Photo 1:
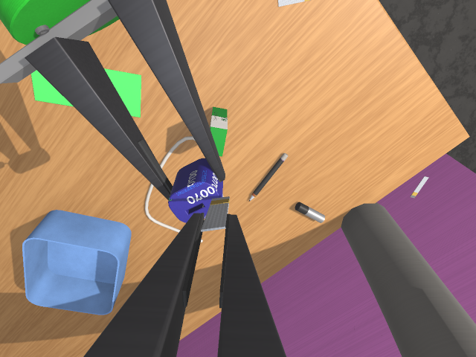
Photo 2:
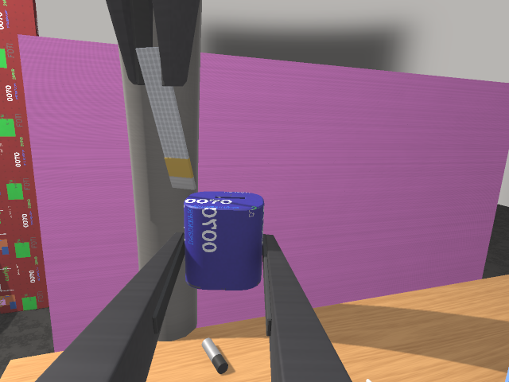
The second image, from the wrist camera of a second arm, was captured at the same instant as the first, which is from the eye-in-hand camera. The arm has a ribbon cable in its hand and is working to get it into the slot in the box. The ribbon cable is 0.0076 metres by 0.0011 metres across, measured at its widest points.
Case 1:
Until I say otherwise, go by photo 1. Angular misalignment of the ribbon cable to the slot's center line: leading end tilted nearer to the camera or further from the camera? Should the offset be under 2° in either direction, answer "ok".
further
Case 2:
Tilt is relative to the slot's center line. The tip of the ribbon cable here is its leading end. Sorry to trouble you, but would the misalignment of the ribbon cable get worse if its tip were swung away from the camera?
Yes
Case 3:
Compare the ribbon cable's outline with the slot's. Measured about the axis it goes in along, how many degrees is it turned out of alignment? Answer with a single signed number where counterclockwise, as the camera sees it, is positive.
-20 degrees
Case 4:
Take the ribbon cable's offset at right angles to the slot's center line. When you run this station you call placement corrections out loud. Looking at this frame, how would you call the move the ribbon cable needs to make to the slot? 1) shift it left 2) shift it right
1
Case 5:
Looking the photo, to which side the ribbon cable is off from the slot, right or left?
Right
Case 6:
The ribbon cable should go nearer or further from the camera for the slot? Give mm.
Further, 8.7 mm.
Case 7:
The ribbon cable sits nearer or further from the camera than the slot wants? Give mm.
Nearer, 8.7 mm.
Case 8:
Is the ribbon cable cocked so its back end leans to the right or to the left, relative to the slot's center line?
left
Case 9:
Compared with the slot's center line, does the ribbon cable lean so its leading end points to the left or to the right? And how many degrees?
4° right
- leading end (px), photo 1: (221, 198)
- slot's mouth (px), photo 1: (195, 209)
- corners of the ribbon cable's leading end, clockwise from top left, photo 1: (212, 198), (229, 196), (229, 198), (212, 201)
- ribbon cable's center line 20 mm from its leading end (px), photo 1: (217, 211)
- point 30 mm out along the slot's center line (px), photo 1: (186, 256)
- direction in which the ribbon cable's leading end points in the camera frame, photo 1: [0.01, -0.17, 0.99]
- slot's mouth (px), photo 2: (230, 197)
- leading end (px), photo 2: (184, 187)
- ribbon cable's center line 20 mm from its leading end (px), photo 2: (168, 123)
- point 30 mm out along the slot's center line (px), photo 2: (232, 94)
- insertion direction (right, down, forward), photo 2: [-0.03, 0.97, 0.24]
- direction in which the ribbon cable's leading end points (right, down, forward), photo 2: [0.10, 0.85, 0.53]
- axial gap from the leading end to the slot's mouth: 2.7 mm
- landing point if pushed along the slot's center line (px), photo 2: (184, 196)
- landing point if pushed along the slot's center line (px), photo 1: (221, 195)
